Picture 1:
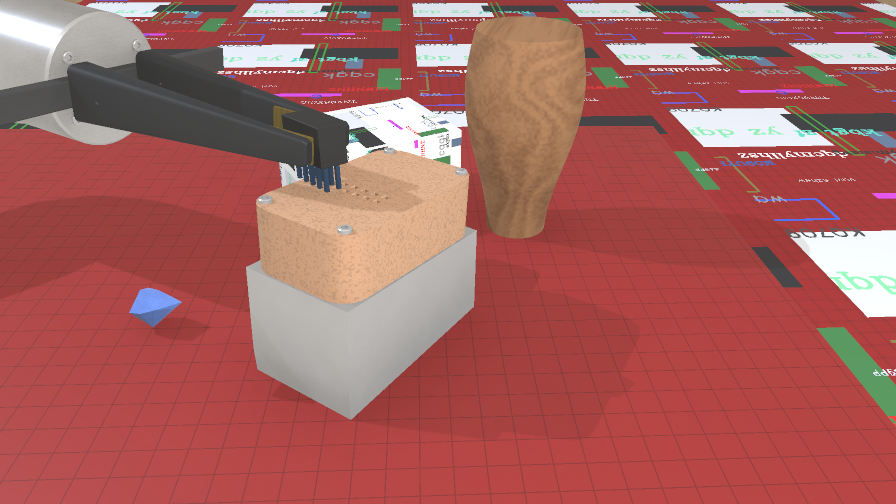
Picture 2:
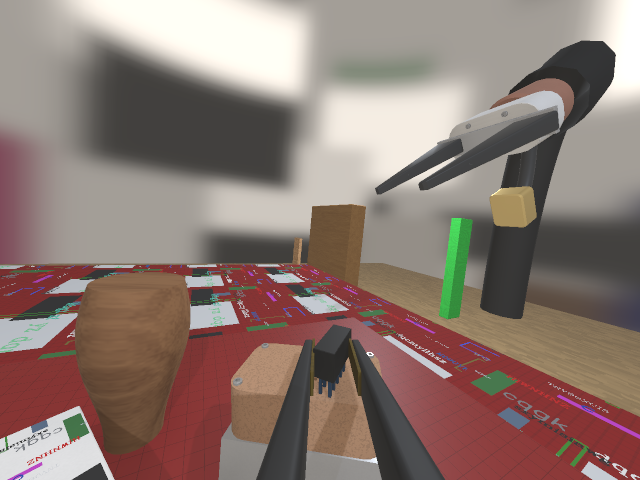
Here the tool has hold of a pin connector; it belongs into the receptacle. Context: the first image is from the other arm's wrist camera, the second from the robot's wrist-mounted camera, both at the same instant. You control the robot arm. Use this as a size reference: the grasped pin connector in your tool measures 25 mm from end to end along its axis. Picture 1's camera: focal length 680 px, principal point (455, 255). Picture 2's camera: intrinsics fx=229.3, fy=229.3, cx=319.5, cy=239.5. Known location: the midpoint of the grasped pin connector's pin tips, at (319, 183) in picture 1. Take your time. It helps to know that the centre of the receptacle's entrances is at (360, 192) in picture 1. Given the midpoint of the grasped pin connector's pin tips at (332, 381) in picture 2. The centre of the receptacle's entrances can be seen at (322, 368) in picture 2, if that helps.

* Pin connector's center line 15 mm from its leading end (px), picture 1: (315, 145)
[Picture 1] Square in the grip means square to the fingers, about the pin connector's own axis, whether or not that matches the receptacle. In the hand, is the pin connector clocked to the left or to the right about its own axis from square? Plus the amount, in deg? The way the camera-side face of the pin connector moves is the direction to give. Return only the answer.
25° left
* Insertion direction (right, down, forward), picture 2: [-0.01, 1.00, 0.06]
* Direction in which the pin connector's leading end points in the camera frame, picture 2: [-0.02, 0.99, 0.13]
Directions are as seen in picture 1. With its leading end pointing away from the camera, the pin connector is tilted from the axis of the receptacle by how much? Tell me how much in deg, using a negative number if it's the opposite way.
-2
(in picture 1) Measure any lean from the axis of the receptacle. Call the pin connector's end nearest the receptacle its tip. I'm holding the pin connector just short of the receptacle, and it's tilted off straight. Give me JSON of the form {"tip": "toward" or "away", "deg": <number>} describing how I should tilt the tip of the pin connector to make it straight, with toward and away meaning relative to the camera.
{"tip": "away", "deg": 2}
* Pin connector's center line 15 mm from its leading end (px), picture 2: (333, 355)
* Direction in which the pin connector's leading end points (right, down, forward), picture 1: [0.01, 0.89, 0.45]
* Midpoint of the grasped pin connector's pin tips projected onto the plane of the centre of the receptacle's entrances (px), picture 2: (332, 385)
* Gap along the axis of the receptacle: 2.4 mm
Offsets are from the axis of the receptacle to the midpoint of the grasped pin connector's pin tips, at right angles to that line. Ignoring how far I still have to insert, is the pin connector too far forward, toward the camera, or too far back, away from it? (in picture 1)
It's too far back.
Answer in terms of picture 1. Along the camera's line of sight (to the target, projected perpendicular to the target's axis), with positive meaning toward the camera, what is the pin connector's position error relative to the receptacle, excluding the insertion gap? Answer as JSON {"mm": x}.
{"mm": -3.6}
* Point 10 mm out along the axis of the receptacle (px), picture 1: (360, 167)
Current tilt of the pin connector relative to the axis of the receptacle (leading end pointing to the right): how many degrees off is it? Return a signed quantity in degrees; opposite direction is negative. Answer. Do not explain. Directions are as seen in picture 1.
4
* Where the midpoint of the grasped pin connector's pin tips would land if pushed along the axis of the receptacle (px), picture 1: (319, 188)
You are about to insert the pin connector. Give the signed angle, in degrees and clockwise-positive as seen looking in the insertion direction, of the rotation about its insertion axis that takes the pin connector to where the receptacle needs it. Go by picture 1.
-16°
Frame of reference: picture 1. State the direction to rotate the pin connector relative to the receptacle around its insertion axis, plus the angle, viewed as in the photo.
counterclockwise, 16°
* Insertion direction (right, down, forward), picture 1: [-0.06, 0.88, 0.47]
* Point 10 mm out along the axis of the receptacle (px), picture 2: (322, 352)
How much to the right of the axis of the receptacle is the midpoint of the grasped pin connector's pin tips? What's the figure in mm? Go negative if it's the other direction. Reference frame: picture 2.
6.2
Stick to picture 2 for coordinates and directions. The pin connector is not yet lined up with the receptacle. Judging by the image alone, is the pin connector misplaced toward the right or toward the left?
Toward the right
